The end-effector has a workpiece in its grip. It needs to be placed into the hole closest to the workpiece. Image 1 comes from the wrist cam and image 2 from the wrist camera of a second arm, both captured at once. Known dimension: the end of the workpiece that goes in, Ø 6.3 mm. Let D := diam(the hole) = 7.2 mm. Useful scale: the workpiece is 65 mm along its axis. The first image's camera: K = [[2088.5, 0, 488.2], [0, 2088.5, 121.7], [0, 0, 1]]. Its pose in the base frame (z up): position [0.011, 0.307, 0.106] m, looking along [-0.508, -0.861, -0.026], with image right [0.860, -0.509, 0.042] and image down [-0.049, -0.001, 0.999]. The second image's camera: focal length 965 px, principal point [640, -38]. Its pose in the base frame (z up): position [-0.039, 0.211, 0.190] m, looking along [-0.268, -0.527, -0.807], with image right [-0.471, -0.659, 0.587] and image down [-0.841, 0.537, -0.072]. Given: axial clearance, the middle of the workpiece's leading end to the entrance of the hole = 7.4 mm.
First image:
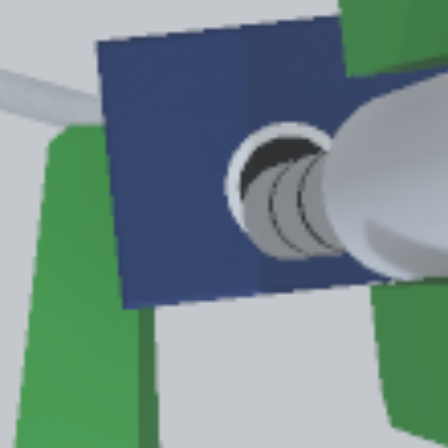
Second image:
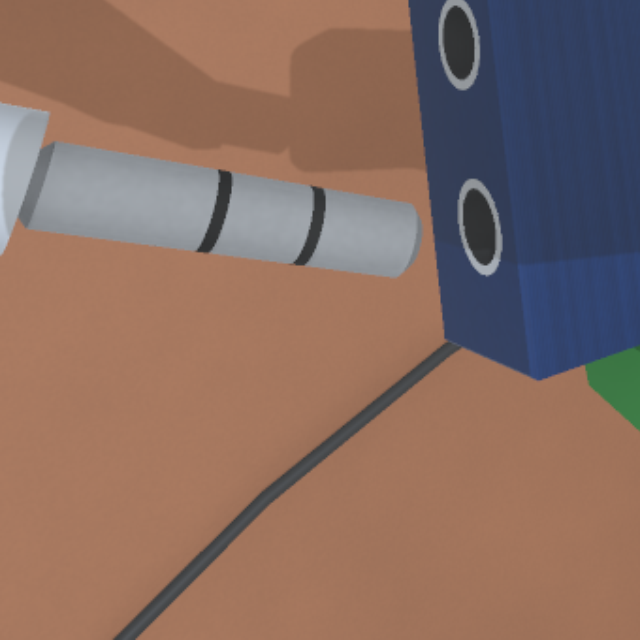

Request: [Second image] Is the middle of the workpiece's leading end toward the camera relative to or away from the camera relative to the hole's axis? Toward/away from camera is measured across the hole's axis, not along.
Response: Toward
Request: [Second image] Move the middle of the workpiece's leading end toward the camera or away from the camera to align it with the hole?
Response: Away
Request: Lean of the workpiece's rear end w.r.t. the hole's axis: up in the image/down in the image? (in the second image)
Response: Up
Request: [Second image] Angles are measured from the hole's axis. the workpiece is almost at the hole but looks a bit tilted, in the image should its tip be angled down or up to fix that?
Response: its tip should be angled up.
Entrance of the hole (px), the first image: [289, 185]
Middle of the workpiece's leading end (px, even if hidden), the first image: [285, 212]
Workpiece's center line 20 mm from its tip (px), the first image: [365, 195]
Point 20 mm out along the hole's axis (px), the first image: [250, 184]
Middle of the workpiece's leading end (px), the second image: [411, 241]
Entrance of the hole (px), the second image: [479, 226]
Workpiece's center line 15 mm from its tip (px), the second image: [237, 214]
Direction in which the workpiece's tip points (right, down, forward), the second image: [0.81, 0.29, 0.50]
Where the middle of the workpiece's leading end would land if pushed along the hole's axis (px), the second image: [487, 223]
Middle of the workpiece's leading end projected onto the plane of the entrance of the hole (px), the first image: [298, 211]
